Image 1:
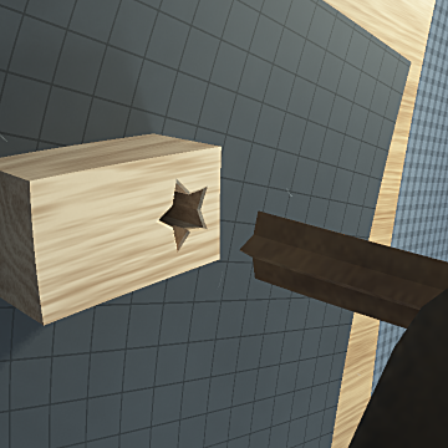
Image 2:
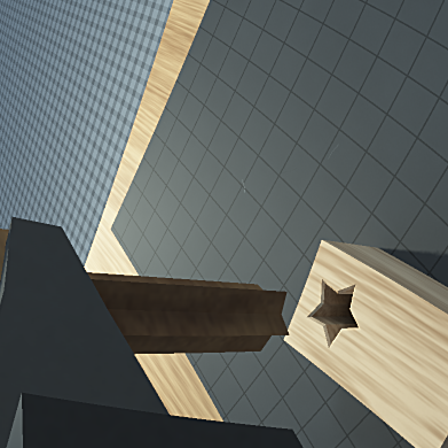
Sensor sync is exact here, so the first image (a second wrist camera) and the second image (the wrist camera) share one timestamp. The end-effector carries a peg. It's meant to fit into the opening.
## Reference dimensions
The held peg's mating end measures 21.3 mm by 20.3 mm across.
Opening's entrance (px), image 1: (185, 213)
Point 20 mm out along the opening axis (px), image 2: (300, 311)

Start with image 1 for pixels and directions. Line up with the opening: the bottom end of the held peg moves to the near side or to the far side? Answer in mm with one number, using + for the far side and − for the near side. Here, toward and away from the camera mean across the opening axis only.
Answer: 3.7
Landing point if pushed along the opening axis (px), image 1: (176, 217)

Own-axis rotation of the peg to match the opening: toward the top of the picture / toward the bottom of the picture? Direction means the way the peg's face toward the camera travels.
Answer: Down
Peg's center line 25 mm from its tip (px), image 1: (327, 262)
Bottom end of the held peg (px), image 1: (263, 242)
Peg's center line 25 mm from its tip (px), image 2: (209, 315)
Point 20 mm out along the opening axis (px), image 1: (224, 225)
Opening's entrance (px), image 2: (334, 311)

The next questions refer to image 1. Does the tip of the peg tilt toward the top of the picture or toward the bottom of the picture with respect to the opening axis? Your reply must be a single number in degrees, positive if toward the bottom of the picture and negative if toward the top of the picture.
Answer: -1

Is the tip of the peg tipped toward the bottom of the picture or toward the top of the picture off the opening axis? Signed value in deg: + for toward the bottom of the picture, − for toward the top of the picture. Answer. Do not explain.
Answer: -1
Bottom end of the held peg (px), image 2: (267, 316)

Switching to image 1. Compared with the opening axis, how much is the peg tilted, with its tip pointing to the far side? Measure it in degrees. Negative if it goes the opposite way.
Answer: 0

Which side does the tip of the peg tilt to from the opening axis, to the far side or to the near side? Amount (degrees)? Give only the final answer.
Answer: 0 deg
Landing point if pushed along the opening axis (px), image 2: (342, 316)
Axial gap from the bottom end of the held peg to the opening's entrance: 41.4 mm

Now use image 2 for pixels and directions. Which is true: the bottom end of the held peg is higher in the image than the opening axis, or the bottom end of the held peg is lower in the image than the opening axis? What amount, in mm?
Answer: 1.6 mm lower

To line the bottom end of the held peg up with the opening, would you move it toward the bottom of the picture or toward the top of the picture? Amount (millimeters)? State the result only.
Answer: 1.6 mm up
